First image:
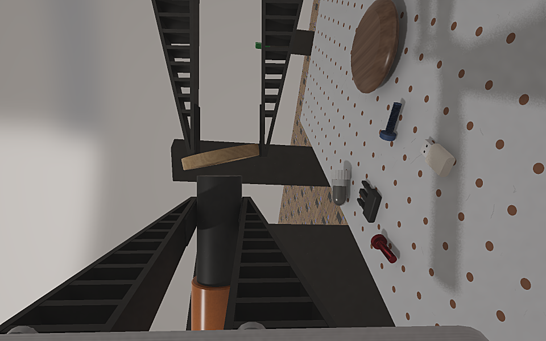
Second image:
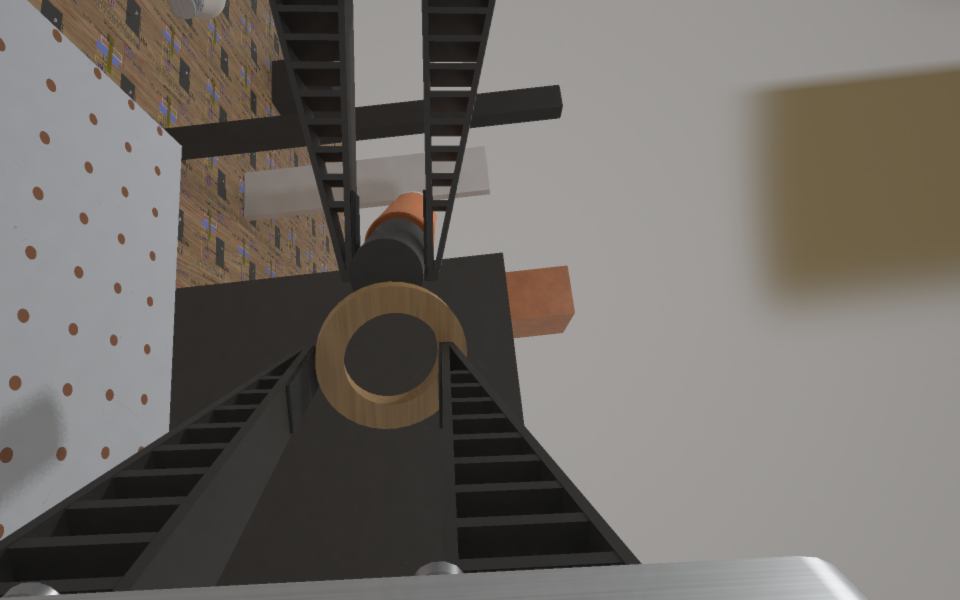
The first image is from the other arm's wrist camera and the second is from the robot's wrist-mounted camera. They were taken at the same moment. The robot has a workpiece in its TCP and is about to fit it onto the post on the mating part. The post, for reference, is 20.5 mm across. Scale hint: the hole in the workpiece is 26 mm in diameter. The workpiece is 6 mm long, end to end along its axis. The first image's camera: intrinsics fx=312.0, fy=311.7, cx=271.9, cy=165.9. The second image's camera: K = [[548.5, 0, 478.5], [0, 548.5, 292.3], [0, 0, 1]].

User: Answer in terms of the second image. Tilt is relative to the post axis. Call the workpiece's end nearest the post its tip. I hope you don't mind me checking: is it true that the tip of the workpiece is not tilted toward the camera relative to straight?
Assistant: Yes
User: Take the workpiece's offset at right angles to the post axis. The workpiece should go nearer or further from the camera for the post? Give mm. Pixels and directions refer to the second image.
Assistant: Nearer, 19.1 mm.
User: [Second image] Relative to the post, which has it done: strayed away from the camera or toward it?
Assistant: away
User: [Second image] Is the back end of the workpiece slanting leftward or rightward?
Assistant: It slants rightward.
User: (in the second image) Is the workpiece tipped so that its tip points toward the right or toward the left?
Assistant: Its tip points toward the left.
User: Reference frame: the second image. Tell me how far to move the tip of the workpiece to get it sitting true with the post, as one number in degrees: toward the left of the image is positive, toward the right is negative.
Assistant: -11°
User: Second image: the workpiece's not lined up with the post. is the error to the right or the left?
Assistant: to the right
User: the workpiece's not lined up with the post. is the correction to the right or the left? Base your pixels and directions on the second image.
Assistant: to the left
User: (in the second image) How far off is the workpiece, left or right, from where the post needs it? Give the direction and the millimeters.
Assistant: 7.9 mm right
